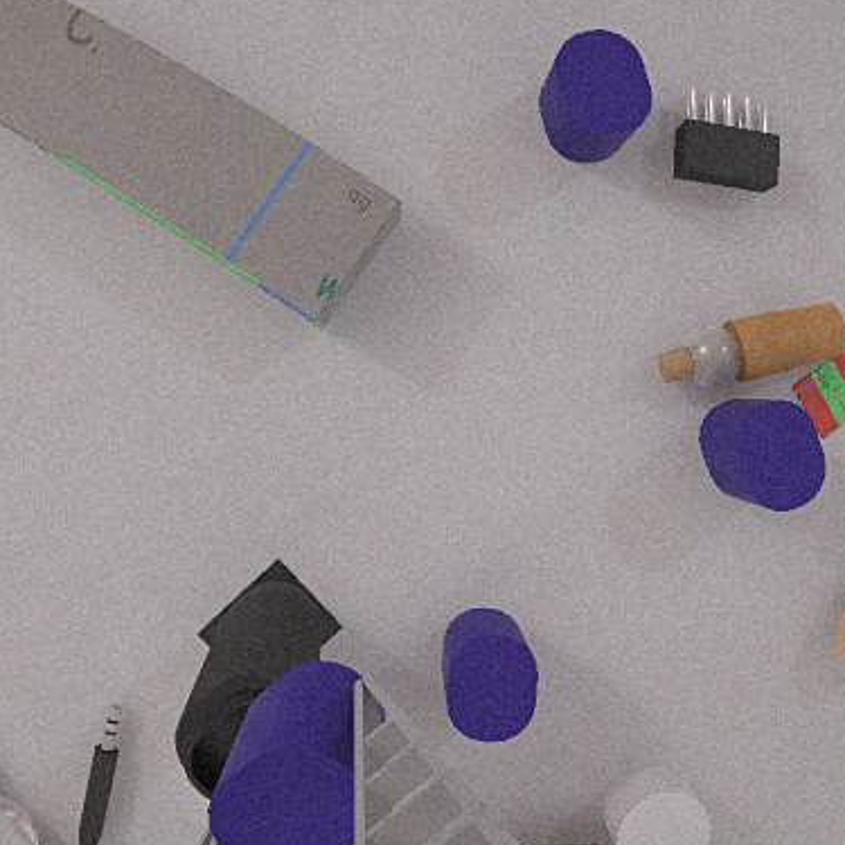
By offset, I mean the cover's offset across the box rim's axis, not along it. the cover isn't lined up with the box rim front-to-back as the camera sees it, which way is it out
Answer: forward, toward the camera

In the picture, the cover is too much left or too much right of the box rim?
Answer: Too much right

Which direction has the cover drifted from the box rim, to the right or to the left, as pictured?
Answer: It has drifted to the right.

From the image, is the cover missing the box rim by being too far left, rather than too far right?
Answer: No

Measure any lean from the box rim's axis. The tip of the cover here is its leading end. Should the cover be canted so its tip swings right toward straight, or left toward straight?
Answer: Left

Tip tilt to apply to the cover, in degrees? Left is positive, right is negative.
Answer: +5°

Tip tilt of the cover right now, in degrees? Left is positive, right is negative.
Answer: -5°

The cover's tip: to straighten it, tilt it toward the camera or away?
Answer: Away, by 8°.

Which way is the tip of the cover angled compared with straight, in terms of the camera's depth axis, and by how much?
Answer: Toward the camera, 8°

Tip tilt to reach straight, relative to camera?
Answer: 8° away from the camera.
